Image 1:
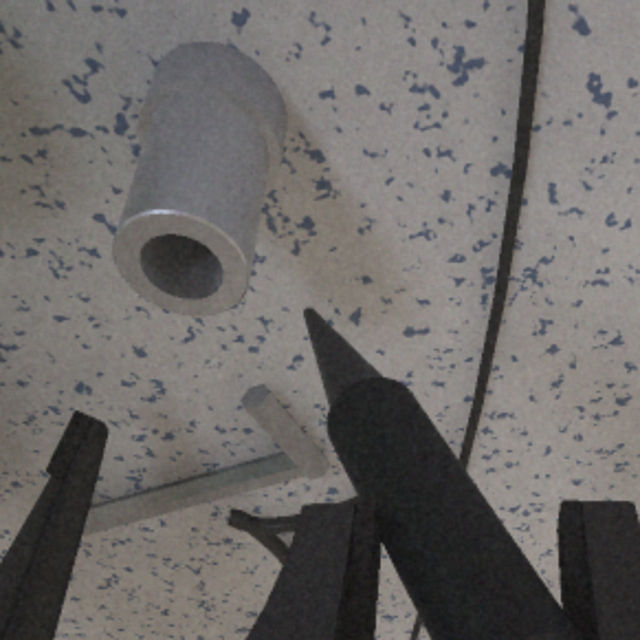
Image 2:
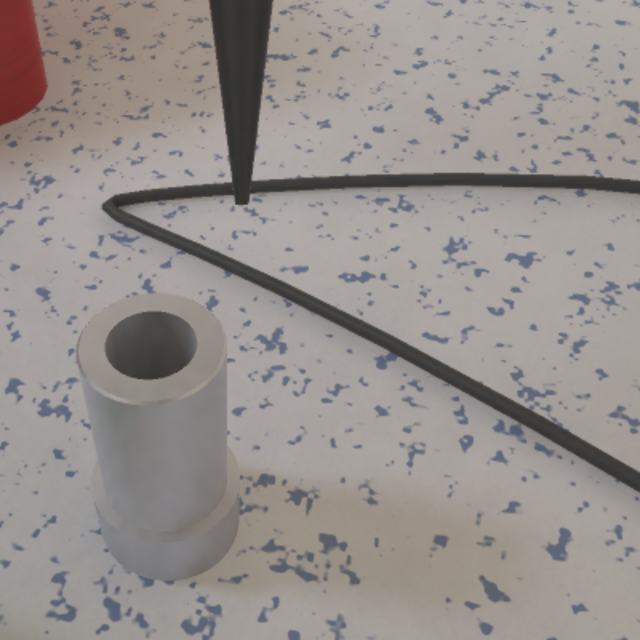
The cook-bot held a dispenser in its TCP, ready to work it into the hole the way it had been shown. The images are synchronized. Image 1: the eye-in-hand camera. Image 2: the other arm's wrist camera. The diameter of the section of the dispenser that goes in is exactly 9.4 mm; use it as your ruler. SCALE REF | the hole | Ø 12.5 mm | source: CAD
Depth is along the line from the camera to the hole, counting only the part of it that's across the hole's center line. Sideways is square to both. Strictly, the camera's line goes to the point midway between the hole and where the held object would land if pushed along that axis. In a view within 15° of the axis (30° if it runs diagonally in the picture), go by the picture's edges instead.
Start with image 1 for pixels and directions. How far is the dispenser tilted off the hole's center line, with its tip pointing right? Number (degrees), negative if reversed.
-14
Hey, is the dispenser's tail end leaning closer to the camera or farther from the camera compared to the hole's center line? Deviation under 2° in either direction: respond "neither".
Closer
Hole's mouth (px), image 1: (182, 268)
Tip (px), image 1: (309, 313)
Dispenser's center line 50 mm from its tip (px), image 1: (422, 501)
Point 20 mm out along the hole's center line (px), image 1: (159, 359)
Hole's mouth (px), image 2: (150, 344)
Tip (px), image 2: (241, 203)
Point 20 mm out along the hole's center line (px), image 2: (138, 226)
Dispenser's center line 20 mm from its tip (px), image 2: (241, 41)
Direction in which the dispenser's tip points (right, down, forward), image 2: [0.06, 0.89, 0.45]
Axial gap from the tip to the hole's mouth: 9.9 mm
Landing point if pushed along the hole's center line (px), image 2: (241, 259)
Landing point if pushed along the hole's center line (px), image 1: (313, 270)
